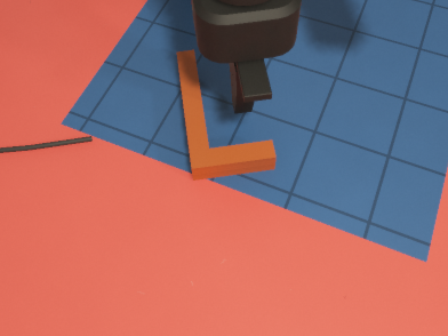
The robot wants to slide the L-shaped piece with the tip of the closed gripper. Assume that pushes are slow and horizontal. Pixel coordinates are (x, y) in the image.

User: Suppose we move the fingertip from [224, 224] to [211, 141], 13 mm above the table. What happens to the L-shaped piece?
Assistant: It slides along with almost no turn.
